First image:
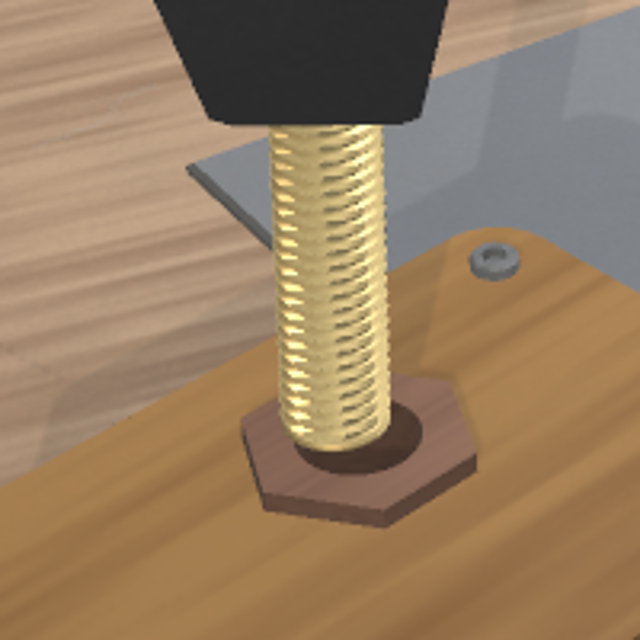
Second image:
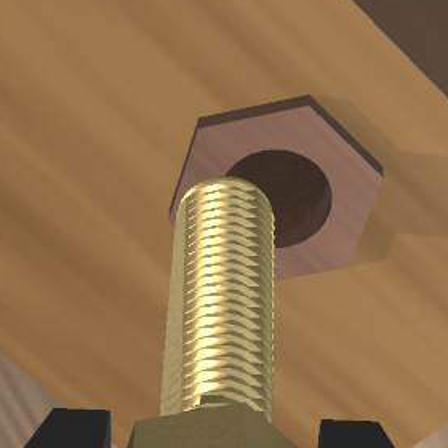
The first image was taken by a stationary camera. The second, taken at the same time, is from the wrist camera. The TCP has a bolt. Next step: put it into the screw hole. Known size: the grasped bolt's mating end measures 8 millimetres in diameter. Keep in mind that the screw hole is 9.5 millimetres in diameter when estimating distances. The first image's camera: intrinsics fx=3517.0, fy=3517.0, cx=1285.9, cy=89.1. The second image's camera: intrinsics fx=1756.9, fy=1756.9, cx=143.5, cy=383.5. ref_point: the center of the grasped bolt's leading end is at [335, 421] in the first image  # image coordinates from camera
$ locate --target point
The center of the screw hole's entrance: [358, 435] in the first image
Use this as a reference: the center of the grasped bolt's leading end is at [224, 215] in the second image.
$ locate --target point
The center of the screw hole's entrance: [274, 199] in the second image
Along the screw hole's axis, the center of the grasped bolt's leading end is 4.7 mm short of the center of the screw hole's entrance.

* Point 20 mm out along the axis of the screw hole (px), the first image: [347, 220]
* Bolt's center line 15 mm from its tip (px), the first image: [330, 257]
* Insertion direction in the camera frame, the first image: [-0.10, 0.84, 0.54]
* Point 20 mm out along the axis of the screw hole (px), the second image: [275, 339]
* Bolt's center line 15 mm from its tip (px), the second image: [220, 324]
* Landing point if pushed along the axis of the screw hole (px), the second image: [226, 185]
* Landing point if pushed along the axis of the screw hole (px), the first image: [338, 469]
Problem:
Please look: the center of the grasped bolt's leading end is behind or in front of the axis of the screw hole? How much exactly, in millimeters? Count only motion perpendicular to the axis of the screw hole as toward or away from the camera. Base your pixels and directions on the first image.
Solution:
3.9 mm in front
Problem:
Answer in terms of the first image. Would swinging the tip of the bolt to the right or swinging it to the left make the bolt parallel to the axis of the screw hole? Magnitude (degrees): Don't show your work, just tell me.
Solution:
1° right
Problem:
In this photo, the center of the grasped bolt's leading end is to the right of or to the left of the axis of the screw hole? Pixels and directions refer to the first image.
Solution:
Left
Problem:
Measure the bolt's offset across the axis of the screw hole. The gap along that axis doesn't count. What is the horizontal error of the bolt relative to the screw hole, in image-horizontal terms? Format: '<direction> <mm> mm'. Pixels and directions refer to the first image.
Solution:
left 1.6 mm
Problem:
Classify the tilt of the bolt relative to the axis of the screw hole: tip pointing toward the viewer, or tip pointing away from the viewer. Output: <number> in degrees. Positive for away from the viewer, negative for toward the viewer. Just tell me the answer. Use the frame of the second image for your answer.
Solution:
-1
